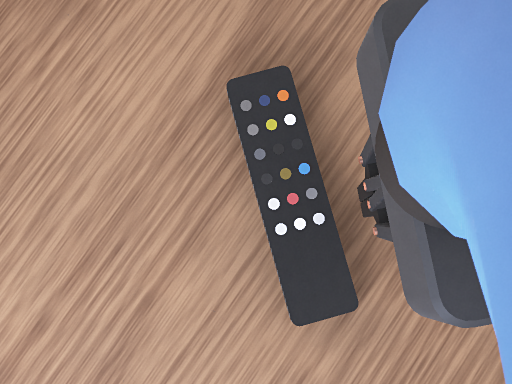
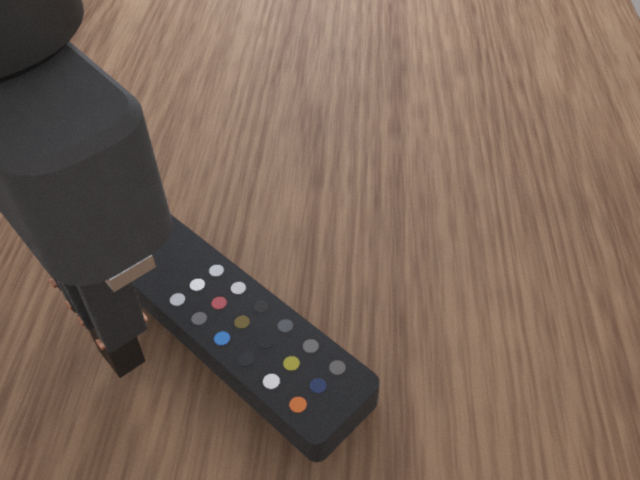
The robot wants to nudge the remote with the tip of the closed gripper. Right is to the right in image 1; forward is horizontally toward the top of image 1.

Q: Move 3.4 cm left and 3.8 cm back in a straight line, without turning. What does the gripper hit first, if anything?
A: The remote
